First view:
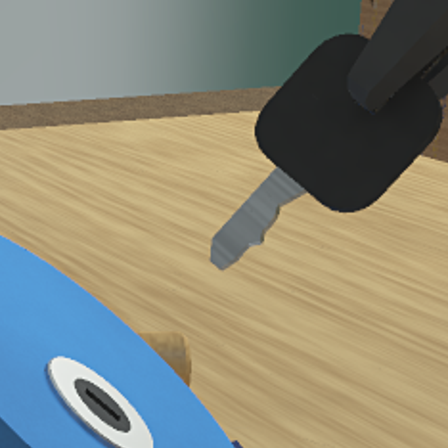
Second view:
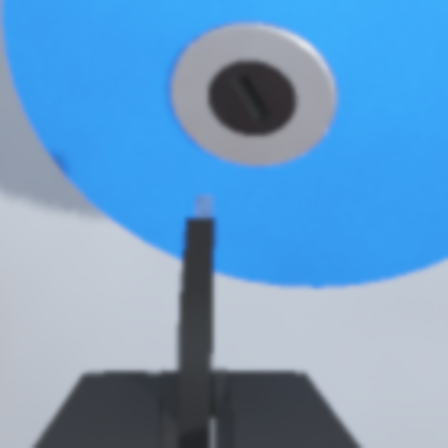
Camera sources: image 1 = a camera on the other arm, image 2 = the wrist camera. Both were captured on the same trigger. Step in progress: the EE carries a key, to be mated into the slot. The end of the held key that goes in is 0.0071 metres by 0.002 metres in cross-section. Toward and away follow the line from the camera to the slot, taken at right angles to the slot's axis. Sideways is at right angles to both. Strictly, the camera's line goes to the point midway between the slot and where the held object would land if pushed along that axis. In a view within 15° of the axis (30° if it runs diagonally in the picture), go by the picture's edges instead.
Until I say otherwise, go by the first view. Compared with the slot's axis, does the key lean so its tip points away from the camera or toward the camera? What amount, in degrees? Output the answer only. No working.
Toward, 10 deg
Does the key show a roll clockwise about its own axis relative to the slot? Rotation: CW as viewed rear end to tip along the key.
Yes
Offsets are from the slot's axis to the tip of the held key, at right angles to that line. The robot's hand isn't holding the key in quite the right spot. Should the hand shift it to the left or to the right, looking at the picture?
It should shift it to the right.
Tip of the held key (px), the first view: (216, 266)
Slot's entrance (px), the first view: (102, 405)
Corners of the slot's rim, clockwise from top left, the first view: (86, 388), (120, 417), (118, 422), (84, 393)
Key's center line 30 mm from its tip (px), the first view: (341, 128)
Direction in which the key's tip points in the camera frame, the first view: [-0.64, 0.74, 0.22]
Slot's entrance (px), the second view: (252, 98)
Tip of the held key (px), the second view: (204, 207)
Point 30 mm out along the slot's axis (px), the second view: (215, 214)
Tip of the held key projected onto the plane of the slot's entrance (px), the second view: (245, 85)
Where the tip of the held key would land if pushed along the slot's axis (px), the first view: (92, 396)
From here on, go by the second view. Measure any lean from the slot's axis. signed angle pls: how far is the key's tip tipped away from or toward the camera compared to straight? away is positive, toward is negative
+7°
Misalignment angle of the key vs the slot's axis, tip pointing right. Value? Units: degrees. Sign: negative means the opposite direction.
-8
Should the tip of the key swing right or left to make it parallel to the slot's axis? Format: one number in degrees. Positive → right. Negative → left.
8
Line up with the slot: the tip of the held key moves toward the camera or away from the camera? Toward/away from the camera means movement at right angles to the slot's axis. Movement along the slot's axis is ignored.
Away
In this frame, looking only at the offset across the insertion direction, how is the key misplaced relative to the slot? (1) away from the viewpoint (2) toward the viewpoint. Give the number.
2
